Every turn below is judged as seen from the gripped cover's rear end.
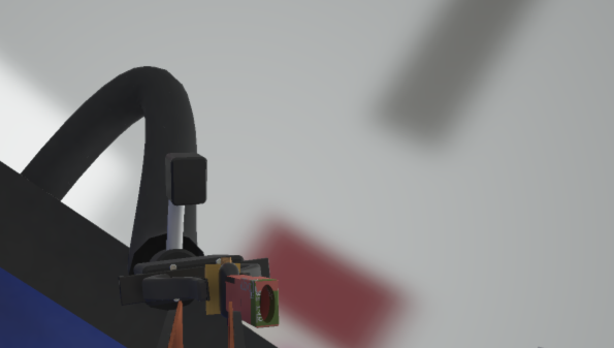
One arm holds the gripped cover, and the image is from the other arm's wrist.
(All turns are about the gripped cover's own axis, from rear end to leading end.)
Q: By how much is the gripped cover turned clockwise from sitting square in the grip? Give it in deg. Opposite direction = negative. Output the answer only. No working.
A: -5

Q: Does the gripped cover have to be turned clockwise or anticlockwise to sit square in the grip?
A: clockwise
